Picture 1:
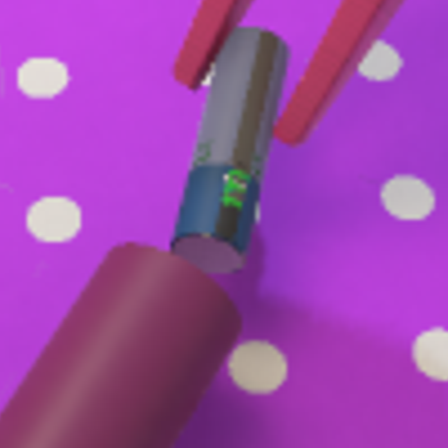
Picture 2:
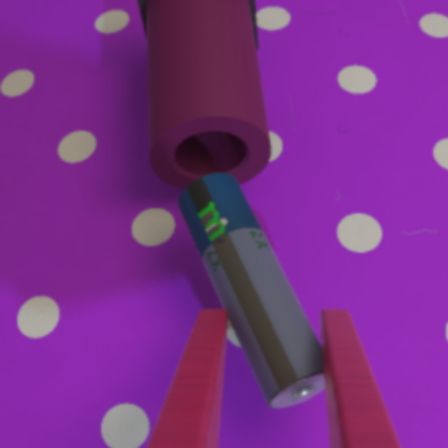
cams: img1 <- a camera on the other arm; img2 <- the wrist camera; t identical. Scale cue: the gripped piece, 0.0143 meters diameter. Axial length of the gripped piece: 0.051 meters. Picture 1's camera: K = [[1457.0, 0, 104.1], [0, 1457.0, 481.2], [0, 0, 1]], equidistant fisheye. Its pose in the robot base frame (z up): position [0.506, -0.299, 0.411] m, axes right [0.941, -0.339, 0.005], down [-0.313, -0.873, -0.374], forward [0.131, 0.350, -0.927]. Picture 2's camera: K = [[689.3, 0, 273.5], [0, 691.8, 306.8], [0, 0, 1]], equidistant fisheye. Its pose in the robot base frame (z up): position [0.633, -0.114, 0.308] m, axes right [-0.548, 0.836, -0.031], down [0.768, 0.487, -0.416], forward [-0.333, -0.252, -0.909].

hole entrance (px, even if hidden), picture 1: [173, 295]
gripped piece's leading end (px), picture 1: [207, 255]
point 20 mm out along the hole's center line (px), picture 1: [224, 215]
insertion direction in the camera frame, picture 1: [-0.50, 0.80, -0.33]
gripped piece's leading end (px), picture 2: [207, 193]
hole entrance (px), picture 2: [210, 156]
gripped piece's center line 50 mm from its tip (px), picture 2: [302, 391]
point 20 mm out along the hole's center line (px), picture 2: [217, 230]
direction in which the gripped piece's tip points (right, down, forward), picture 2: [-0.40, -0.82, 0.40]
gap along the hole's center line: 10.5 mm
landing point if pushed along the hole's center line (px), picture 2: [204, 156]
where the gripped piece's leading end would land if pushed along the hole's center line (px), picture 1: [180, 298]
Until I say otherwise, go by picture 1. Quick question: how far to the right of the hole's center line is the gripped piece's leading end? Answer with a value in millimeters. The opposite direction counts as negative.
1.3
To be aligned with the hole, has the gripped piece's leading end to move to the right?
no
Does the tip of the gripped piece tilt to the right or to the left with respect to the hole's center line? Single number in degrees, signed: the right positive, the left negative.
16
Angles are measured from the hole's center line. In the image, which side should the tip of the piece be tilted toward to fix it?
Left
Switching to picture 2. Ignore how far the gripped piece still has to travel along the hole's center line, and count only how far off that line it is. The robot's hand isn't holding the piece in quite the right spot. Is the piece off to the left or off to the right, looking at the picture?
It's off to the left.
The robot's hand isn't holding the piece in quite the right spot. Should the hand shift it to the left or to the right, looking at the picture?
It should shift it to the right.
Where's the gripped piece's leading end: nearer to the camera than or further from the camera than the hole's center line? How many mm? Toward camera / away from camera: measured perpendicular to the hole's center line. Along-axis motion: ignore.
nearer, 0.3 mm
